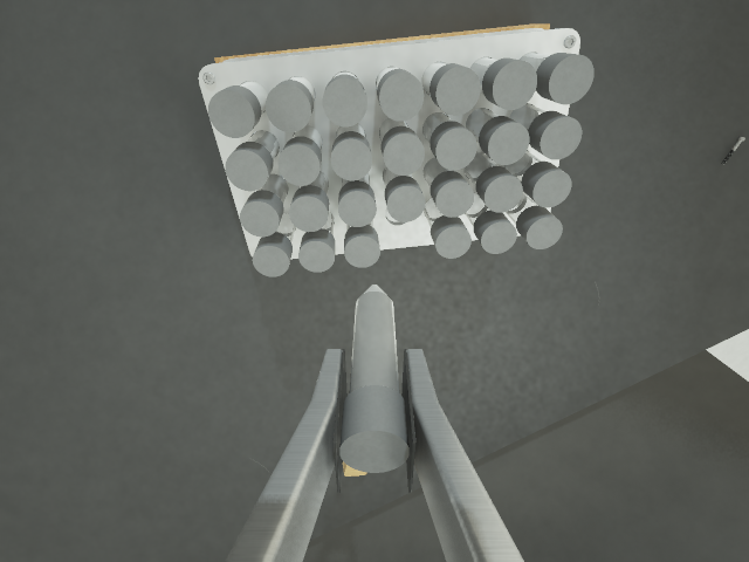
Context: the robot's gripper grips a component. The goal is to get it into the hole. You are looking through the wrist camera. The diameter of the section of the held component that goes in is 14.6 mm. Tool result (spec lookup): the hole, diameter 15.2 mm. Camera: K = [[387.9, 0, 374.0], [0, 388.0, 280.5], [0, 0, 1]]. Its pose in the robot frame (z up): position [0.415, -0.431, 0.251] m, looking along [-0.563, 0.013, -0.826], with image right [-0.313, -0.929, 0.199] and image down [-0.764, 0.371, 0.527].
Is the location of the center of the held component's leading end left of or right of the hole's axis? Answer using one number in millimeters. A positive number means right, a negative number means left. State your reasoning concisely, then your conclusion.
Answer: Leading end at (374, 288), hole at (398, 213)
Gap along the axis ≈ 74.1 mm
Pushed straight in, it lands at (366, 215)
Its miss has a component of 31.4 px left
Scale that way ≈ 1.75 px/mm
Offset = 31.4 / 1.75 = 17.9 mm
=> -17.9

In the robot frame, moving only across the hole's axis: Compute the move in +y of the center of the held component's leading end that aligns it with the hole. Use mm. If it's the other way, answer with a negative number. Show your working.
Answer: Move right ≈ 17.9 mm, along [-0.13, -0.98, 0.14]
Move away from the camera ≈ 2.7 mm, along [-0.99, 0.14, 0.01]
y: 17.9 × -0.98 + 2.7 × 0.14 = -17.2 mm
=> -17.2

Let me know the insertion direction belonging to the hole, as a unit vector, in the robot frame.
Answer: [-0.03, -0.14, -0.99]

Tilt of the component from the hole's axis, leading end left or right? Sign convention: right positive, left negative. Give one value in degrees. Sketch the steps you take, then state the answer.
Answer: Leading end at (374, 288)
50 mm back along its center line: (374, 379)
If it were straight, that would be at (384, 380)
The difference has a component of 9.2 px left
At about 3.28 px/mm, that's 9.2 / 3.28 = 2.8 mm
Its rear end leans asin(2.8 / 50) = 3° that way, so its leading end points right
=> +3

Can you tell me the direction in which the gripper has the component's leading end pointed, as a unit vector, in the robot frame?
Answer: [-0.06, -0.19, -0.98]

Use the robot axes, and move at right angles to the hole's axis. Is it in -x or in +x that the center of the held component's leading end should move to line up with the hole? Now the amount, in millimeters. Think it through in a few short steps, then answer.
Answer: Move right ≈ 17.9 mm, along [-0.13, -0.98, 0.14]
Move away from the camera ≈ 2.7 mm, along [-0.99, 0.14, 0.01]
x: 17.9 × -0.13 + 2.7 × -0.99 = -5.0 mm
=> 5.0 mm -x
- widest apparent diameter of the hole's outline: 27 px
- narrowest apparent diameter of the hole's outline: 24 px
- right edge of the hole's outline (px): (411, 210)
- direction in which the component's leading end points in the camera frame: [0.00, -0.54, 0.84]
